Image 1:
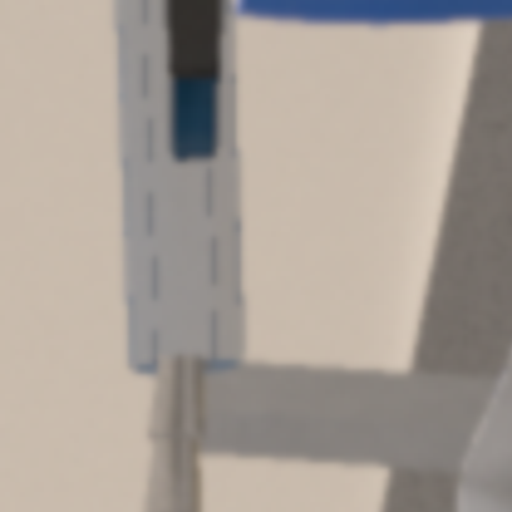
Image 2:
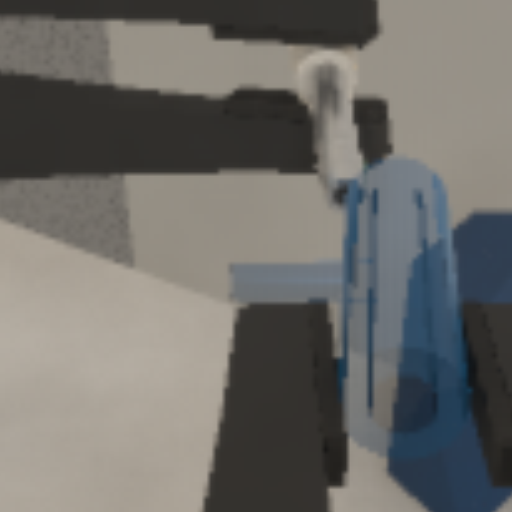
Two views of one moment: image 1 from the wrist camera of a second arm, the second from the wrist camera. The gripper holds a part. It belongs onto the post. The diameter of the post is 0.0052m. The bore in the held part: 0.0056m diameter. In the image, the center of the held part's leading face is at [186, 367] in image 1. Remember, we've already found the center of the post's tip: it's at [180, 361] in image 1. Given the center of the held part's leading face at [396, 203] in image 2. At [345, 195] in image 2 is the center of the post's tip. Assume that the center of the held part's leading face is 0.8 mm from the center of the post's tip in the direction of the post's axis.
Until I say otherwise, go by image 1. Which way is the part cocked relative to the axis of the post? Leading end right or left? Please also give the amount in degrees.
right, 5.0°
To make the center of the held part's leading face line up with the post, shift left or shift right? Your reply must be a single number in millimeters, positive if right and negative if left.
-1
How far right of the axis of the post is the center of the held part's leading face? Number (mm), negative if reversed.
1
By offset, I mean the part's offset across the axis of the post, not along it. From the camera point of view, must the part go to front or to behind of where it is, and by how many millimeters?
To front, 5 mm
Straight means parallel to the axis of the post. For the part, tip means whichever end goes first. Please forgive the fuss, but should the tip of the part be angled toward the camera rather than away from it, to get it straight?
Yes
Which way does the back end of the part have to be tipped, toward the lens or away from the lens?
Away from the lens
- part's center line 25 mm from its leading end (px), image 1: [177, 93]
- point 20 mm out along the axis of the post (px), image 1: [192, 140]
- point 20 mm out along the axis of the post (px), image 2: [362, 297]
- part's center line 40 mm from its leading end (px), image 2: [403, 401]
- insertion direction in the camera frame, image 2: [0.01, -0.52, 0.86]
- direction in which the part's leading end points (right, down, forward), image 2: [0.11, -0.44, 0.89]
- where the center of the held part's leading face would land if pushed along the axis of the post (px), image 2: [395, 199]
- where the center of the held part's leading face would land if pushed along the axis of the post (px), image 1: [186, 375]
